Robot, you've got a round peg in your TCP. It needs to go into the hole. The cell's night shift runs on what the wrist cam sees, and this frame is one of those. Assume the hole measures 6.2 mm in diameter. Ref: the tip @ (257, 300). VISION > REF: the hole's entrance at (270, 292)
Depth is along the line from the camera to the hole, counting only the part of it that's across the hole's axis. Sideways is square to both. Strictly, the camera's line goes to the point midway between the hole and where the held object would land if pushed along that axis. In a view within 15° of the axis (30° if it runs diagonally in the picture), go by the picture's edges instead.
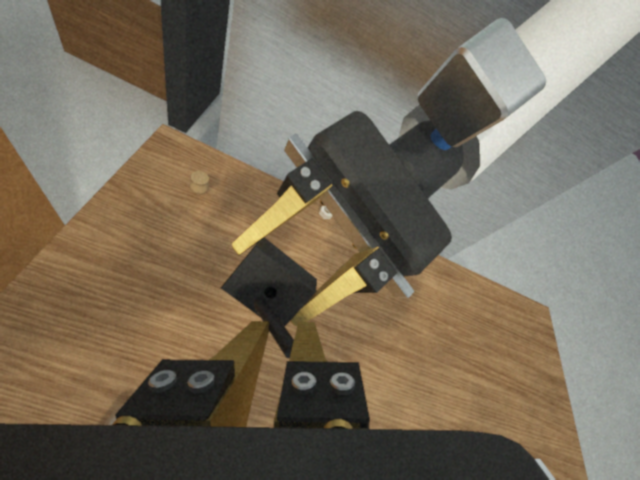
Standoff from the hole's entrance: 9.0 mm
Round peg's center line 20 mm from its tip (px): (275, 326)
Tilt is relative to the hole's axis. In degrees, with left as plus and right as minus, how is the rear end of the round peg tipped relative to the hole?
-33°
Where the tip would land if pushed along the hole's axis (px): (261, 291)
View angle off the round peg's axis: 39°
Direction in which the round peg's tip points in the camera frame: [-0.52, -0.37, 0.77]
